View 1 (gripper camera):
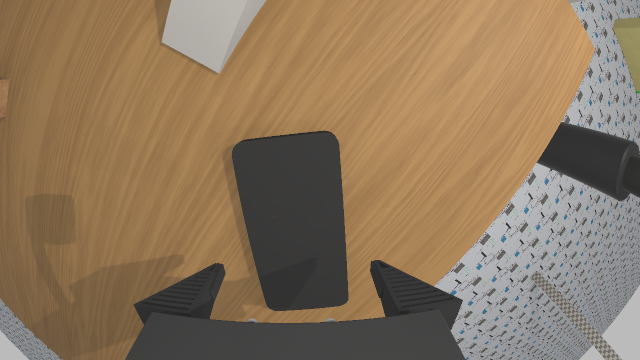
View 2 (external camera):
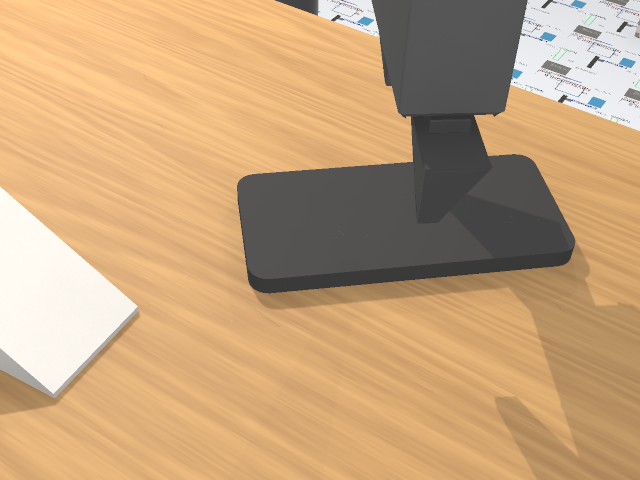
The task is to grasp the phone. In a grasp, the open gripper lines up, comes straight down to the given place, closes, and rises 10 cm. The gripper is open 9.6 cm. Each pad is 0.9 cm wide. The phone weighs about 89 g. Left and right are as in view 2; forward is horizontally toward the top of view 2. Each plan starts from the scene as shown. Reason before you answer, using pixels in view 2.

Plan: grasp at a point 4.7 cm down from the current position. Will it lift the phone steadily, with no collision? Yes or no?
Open fingertips: [387, 160] and [414, 290]
Their height above the table: 0.3 cm
Way in: clear.
The fingers overlap it by 0.7 cm from their tips.
Width at the pads: 7.5 cm
Once gripped, the pads press on it about 5° from head-on.
Weight: about 89 g
Center of mass: [400, 218], 0.1 cm horizontally from the middle of where it's gripped
The pads can hold that.
Answer: Yes

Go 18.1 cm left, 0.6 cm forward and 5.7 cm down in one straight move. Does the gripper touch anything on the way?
Path of the gripper's tip: [408, 144] to [39, 220]
Height above the table: 5.0 cm to -0.7 cm
After 14.2 cm, a finger hits the wedge at [103, 277].
Answer: Yes
